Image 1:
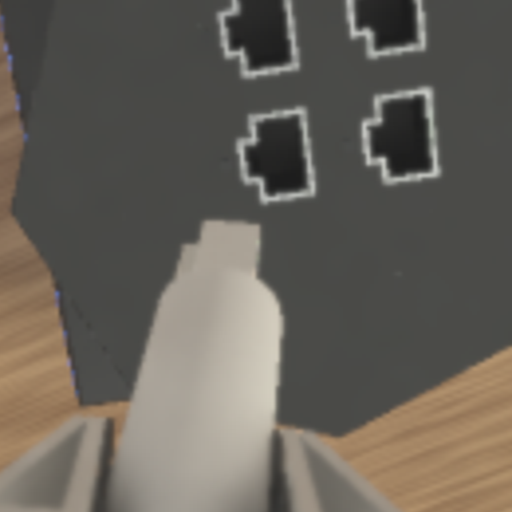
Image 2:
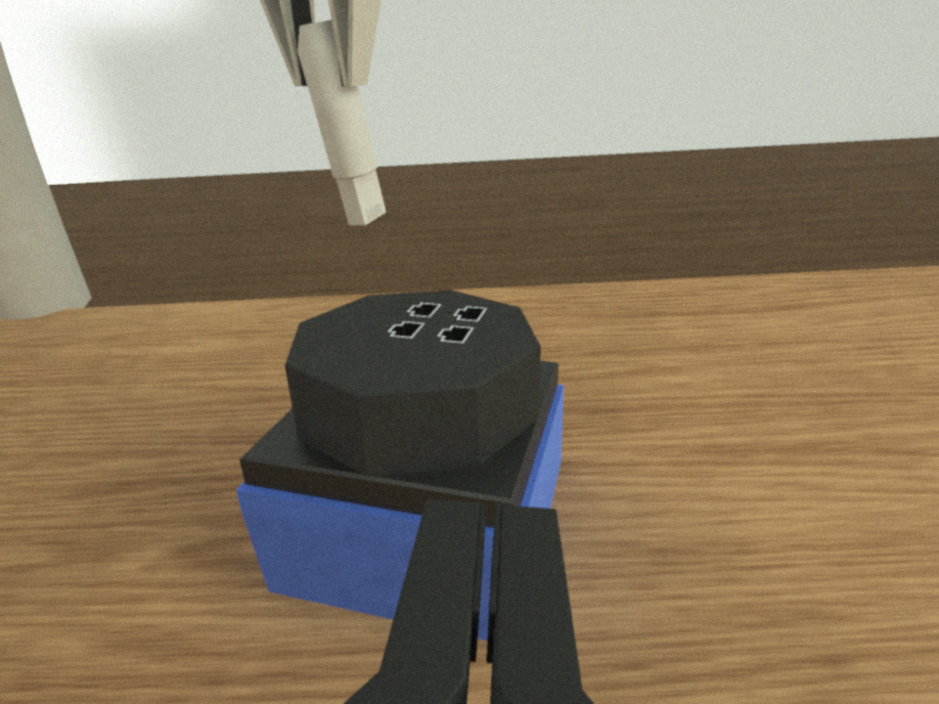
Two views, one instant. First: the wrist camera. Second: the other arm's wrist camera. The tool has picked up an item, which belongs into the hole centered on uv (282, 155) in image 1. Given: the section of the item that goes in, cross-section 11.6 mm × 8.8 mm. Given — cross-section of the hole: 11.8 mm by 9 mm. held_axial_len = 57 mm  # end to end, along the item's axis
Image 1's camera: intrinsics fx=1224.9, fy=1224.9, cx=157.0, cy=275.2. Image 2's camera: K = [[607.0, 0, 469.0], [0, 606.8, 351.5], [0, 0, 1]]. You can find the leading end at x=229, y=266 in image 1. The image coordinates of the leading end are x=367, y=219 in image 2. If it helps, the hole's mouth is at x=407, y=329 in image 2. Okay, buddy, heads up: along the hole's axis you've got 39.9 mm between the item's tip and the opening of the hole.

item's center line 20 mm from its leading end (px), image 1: x=215, y=345
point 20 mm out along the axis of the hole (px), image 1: x=292, y=186
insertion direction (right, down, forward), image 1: [0.03, -0.30, 0.95]
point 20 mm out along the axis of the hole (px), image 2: x=403, y=275
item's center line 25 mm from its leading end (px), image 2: x=347, y=140
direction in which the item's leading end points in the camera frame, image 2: [0.17, 0.85, 0.50]
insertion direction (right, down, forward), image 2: [0.03, 0.90, 0.44]
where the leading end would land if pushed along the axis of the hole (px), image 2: x=379, y=331
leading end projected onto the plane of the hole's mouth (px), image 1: x=223, y=189
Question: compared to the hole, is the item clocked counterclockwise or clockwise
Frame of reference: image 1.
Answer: clockwise
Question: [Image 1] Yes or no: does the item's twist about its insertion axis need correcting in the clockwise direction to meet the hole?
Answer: No
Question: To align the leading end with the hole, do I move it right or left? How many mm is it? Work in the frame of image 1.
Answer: 8.7 mm right
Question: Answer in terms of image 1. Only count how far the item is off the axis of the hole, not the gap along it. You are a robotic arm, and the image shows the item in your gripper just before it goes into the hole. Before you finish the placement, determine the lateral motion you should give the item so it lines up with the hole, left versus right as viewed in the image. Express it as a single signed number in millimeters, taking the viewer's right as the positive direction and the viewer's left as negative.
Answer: +8.7 mm
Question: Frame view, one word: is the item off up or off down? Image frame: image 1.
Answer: down
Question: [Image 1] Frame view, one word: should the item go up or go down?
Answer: up
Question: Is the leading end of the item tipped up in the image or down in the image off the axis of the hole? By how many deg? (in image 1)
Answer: 8° up
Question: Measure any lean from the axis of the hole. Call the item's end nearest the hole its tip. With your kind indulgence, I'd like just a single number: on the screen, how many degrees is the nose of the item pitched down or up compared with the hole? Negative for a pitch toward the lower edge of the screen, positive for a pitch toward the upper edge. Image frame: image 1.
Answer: +8°
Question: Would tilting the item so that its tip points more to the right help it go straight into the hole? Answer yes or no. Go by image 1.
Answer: no
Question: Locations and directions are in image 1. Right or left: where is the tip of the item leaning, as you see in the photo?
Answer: right
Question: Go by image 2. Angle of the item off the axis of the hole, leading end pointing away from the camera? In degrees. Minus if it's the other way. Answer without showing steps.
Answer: 3
